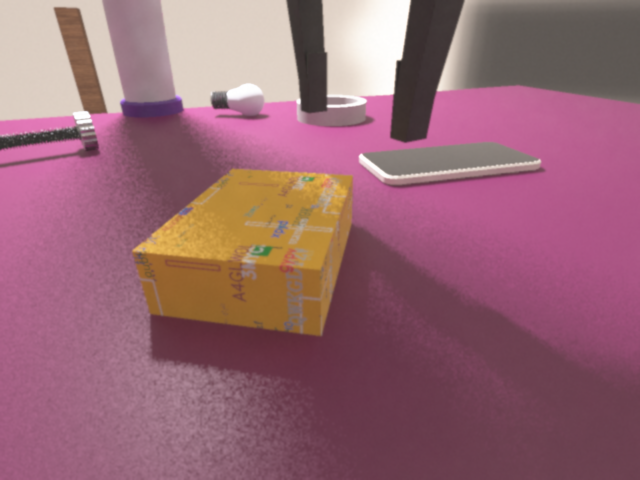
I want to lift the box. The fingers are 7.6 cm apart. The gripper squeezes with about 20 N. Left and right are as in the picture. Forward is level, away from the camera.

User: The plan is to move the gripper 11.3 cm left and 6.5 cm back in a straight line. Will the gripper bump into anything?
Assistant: No.
